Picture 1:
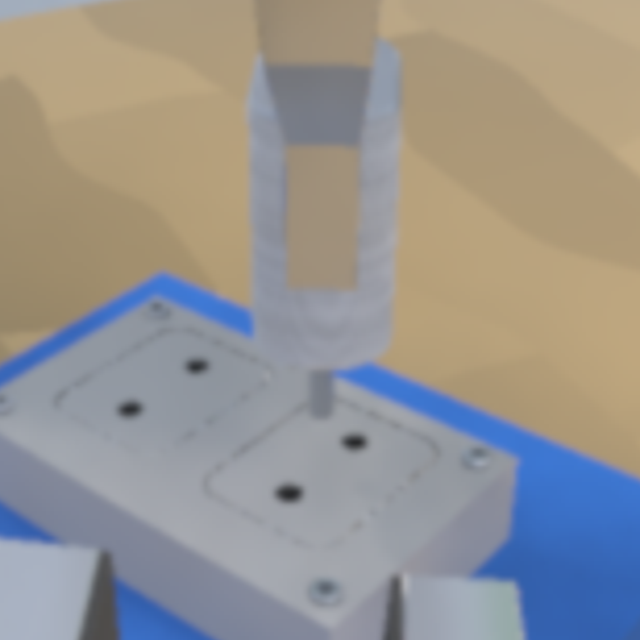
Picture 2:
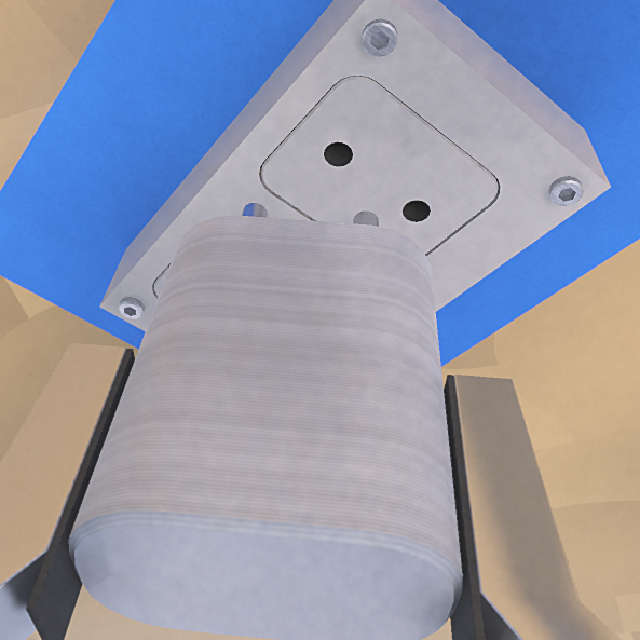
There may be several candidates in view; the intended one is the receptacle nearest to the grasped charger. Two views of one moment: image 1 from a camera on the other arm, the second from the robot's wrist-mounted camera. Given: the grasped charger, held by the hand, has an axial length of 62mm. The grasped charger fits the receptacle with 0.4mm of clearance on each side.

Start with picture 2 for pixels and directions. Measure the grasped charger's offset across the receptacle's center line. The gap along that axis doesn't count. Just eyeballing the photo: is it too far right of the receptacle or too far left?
It's too far left.
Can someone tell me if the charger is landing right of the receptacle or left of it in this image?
It's landing left of it.
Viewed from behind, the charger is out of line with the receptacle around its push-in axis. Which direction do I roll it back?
Clockwise
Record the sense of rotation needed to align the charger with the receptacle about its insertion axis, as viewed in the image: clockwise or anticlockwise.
clockwise
